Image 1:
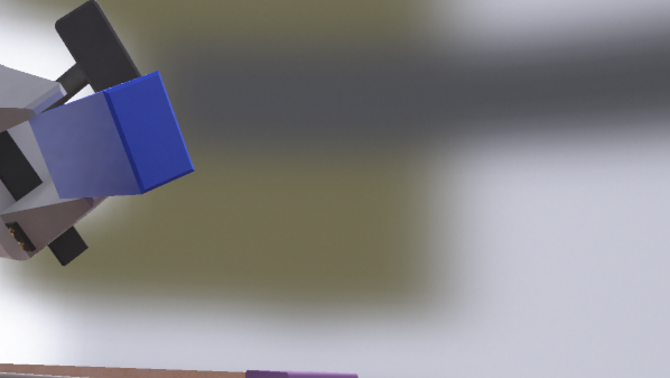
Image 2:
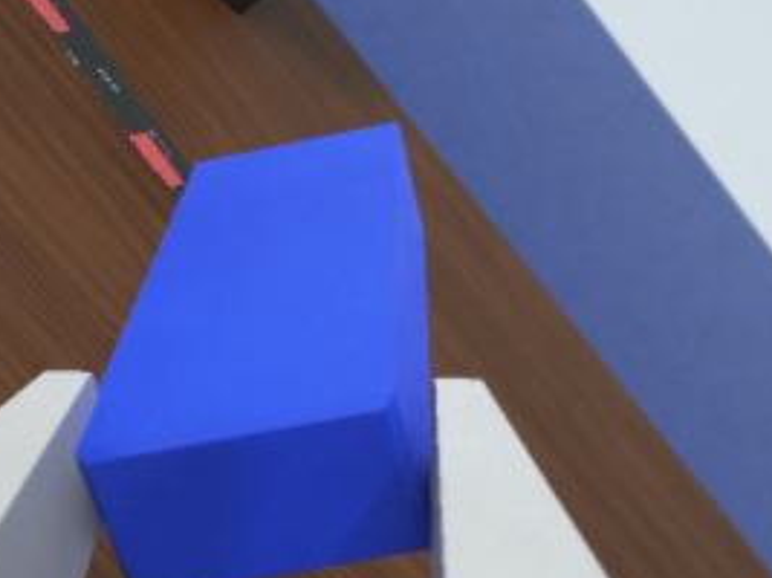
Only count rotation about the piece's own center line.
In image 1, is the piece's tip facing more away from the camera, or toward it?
toward
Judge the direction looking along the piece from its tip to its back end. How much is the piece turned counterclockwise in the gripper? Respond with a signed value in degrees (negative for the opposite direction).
-13
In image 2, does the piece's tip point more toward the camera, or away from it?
away
